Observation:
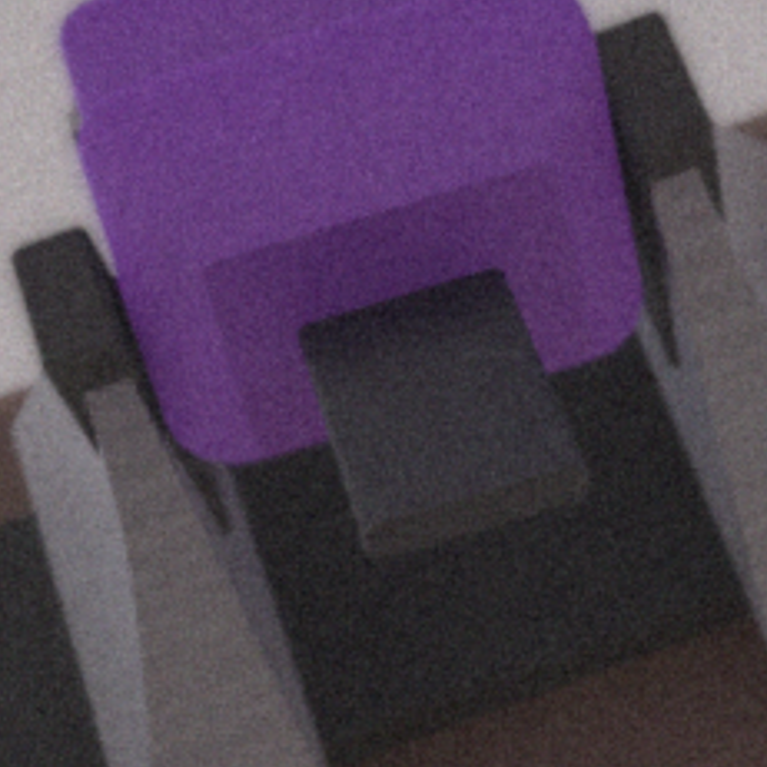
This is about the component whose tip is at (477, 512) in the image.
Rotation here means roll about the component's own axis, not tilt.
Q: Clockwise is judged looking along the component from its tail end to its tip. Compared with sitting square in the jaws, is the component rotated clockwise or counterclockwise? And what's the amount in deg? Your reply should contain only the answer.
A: 5° counterclockwise
